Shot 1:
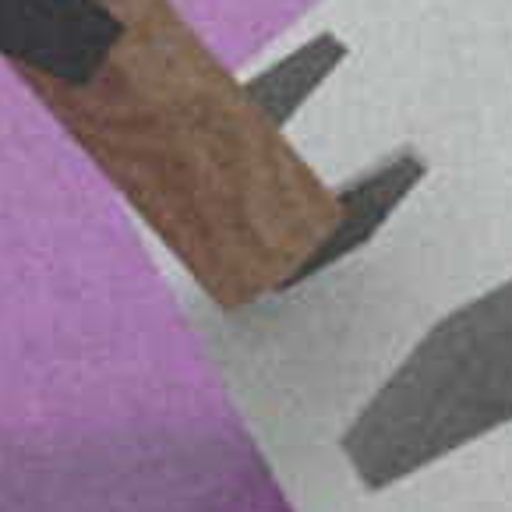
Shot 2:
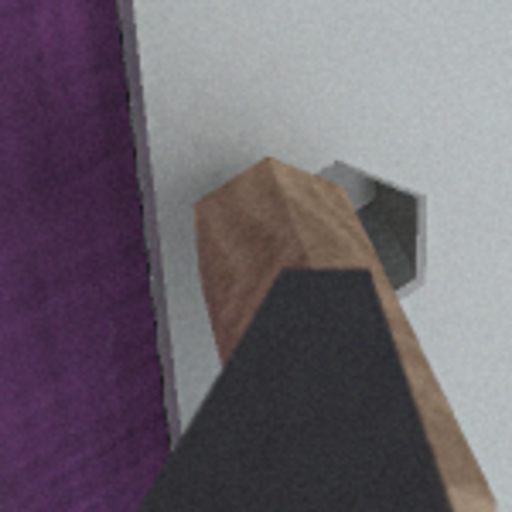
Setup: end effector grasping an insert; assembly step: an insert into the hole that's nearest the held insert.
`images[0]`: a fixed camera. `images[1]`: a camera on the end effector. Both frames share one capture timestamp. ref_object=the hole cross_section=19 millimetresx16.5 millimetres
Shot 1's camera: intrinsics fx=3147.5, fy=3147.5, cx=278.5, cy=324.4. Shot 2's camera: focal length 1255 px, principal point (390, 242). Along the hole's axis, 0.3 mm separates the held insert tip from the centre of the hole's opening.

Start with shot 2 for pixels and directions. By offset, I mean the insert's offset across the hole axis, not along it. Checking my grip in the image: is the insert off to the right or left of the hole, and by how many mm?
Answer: Left, 5.3 mm
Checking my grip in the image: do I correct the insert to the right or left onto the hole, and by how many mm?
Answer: Right, 5.3 mm
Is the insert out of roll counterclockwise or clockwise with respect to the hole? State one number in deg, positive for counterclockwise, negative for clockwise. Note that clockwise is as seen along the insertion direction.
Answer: -1
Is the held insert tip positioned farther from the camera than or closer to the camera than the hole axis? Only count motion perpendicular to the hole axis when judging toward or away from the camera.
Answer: closer
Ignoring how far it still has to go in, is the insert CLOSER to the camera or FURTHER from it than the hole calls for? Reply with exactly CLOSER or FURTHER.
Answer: CLOSER
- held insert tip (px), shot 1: (279, 253)
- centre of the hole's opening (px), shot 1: (344, 216)
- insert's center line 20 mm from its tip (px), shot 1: (137, 87)
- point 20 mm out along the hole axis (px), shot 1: (202, 48)
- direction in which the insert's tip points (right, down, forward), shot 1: [0.63, 0.73, 0.28]
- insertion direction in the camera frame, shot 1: [0.62, 0.72, 0.30]
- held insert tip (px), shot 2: (270, 232)
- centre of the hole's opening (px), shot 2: (338, 253)
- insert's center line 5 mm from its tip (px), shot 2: (280, 259)
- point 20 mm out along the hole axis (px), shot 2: (390, 374)
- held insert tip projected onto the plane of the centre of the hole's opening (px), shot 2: (270, 231)
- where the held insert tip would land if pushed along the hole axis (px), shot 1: (281, 255)
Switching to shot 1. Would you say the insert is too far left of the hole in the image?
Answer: Yes
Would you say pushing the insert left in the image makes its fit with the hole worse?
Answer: Yes
